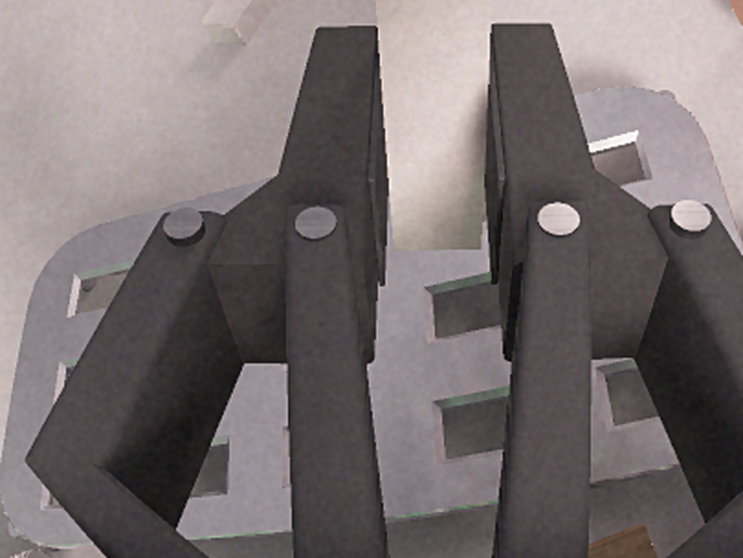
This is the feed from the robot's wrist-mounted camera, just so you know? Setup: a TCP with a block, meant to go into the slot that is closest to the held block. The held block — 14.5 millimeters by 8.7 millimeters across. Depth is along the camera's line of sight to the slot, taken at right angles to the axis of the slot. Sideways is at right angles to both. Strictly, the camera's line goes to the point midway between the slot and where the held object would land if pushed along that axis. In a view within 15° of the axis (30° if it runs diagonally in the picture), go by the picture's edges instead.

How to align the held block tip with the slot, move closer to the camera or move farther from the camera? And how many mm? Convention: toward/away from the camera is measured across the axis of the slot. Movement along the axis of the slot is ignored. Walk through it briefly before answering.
Lower end at (437, 231), slot at (470, 304)
Gap along the axis ≈ 20.5 mm
Pushed straight in, it lands at (470, 287)
Its miss has a component of 15.6 px farther from the camera
Scale that way ≈ 4.51 px/mm
Offset = 15.6 / 4.51 = 3.5 mm
Final answer: 3.5 mm closer
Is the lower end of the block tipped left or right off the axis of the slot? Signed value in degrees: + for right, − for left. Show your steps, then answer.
Lower end at (437, 231)
30 mm back along its center line: (435, 97)
If it were straight, that would be at (373, 123)
The difference has a component of 66.4 px right
At about 6.97 px/mm, that's 66.4 / 6.97 = 9.5 mm
Its top leans asin(9.5 / 30) = 18° that way, so its lower end points left
Final answer: -18
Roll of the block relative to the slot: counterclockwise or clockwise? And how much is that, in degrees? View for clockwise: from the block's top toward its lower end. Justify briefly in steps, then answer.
Across its lower end, its midline runs from (397, 232) to (477, 231)
Matched to the slot, that would run from (397, 233) to (477, 229)
So it's rolled about 3° clockwise
Final answer: 3° clockwise
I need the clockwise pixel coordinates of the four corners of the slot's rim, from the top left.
(429, 291), (507, 273), (514, 318), (433, 336)
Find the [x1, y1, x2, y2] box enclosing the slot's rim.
[429, 273, 514, 336]
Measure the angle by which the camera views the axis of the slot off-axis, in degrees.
31
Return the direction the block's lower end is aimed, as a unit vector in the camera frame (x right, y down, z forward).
[0.03, 0.71, 0.71]
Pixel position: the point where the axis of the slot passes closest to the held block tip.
(437, 250)
